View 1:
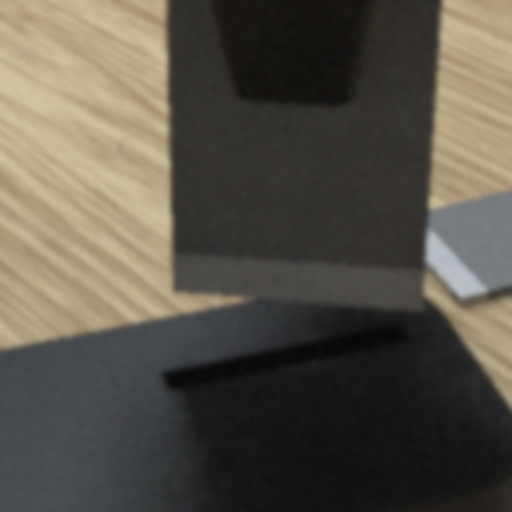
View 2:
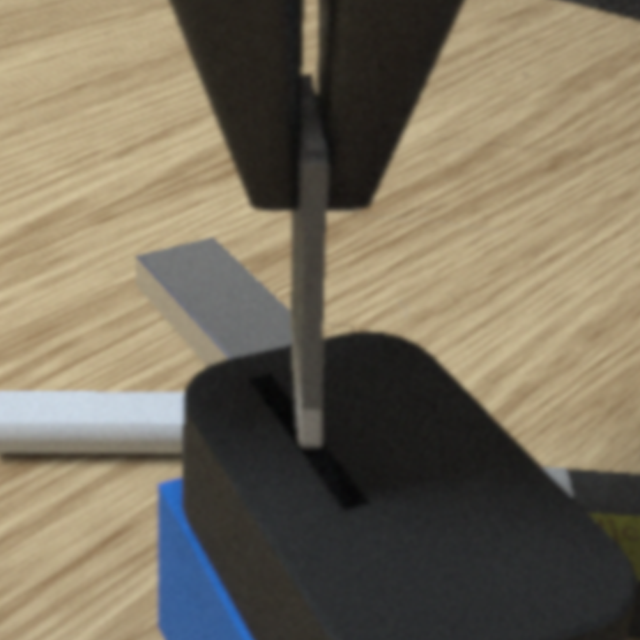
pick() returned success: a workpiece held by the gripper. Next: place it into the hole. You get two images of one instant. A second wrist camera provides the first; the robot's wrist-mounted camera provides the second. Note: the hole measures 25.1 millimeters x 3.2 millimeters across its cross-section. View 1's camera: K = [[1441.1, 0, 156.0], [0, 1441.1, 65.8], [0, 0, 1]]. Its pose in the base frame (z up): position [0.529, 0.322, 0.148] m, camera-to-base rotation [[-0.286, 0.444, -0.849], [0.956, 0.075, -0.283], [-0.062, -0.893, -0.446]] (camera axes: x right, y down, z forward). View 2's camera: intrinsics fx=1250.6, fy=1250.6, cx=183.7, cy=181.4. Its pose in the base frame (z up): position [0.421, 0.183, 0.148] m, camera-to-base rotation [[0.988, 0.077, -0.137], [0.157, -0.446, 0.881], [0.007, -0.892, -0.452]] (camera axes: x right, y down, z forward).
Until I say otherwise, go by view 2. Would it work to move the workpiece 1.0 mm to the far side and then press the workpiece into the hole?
Not yet. That move goes the wrong way. Tilt the workpiece's back end 2 degrees right, pivoting on its lower end. Roll it 23 degrees counterclockwise, as seen from its back end. Shift the workpiece 1.0 mm to the near side. Then slide it straight in.
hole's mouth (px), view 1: (286, 356)
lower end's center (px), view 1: (296, 296)
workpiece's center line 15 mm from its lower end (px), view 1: (299, 160)
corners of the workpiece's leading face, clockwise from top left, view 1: (175, 281), (422, 300), (422, 312), (172, 293)
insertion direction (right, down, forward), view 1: [0.06, 0.89, 0.45]
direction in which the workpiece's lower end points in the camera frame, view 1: [0.02, 0.91, 0.42]
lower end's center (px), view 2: (304, 381)
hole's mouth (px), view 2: (304, 437)
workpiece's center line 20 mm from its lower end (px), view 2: (307, 220)
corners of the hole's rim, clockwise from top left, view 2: (247, 378), (271, 372), (371, 504), (344, 511)
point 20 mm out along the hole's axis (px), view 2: (314, 286)
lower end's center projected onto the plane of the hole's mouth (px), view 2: (301, 430)
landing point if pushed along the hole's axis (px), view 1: (298, 354)
